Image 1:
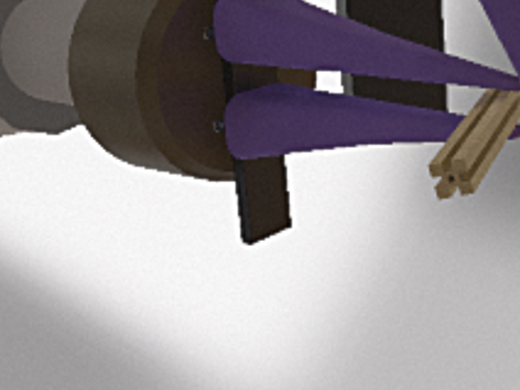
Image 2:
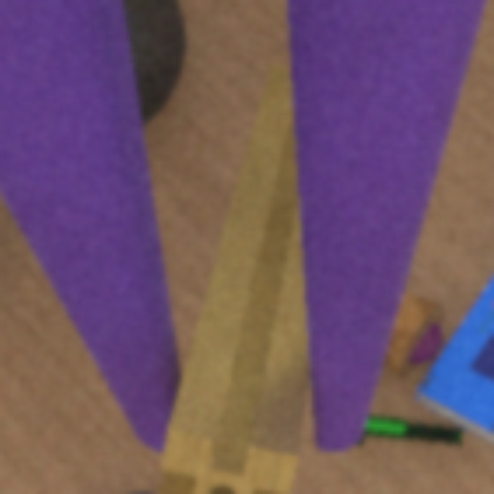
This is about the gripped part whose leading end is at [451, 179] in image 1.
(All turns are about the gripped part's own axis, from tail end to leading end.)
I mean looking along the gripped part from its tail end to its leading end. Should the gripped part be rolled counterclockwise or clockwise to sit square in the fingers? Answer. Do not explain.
Counterclockwise
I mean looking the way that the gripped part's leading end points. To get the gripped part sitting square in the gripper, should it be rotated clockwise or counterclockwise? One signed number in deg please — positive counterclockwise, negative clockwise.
12.4
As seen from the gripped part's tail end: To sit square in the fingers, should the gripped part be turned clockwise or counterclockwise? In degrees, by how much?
12.4° counterclockwise
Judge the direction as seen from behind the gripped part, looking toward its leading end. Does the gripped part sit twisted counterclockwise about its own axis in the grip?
No
